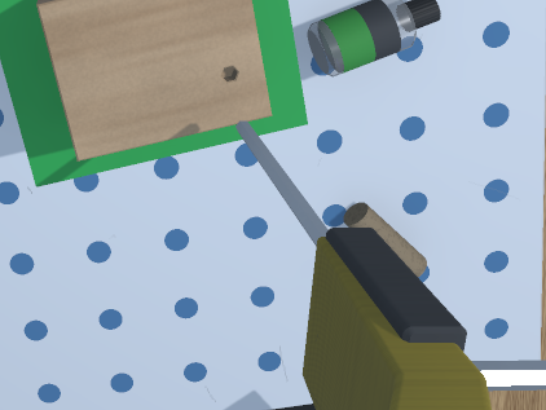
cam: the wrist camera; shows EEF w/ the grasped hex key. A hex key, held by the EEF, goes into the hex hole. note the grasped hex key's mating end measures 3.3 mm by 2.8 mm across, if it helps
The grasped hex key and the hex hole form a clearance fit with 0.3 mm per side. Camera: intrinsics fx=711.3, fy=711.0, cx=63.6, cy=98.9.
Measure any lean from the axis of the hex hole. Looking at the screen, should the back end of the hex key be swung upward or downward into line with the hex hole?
upward
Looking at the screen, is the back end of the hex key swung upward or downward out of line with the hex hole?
downward
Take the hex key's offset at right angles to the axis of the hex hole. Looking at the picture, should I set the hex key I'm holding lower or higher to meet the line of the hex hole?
higher
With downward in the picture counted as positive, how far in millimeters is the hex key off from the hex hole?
+8.3 mm
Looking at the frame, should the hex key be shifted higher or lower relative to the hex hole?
Higher
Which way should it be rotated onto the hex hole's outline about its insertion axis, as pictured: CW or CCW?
CCW
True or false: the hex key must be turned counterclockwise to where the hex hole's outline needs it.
True
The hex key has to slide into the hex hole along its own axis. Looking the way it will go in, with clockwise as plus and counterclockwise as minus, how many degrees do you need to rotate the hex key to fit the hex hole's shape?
-14°
